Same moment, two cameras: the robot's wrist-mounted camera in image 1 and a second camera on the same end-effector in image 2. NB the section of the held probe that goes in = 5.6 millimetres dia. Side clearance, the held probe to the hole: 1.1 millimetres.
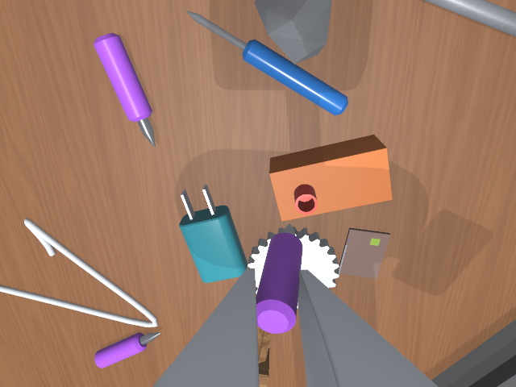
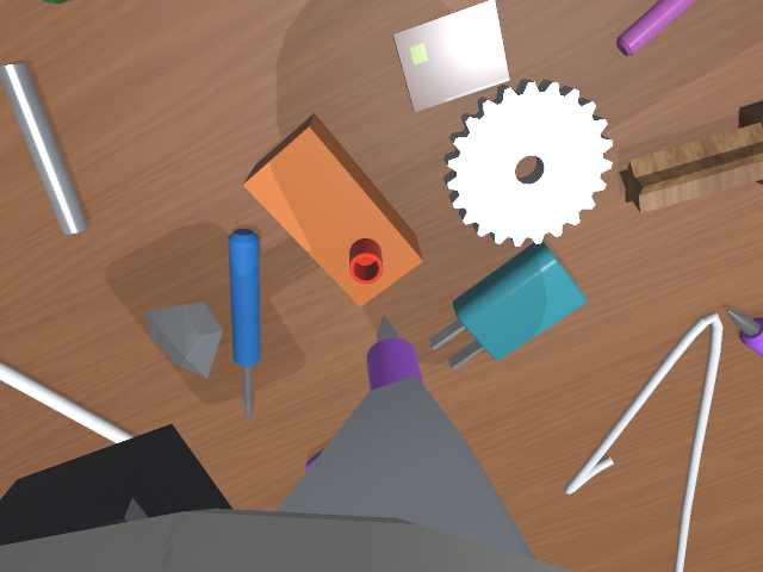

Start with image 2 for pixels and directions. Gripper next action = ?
Tilt the held probe's rear end 3° left and 6° toward the camera, pivoting on its tip. Shift the held probe 4.0 mm left and 7.2 mm toward the camera. Then guide it straight in.
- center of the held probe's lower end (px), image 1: [289, 224]
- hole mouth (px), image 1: [306, 204]
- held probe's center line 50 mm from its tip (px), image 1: [275, 307]
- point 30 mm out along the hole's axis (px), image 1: [312, 238]
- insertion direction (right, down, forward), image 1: [0.06, -0.42, 0.90]
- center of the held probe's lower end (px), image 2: [383, 316]
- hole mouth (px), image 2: [366, 268]
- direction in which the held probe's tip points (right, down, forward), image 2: [-0.10, -0.55, 0.83]
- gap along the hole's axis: 17.0 mm
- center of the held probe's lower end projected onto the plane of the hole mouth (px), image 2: [380, 288]
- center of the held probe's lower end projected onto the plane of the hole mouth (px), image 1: [288, 206]
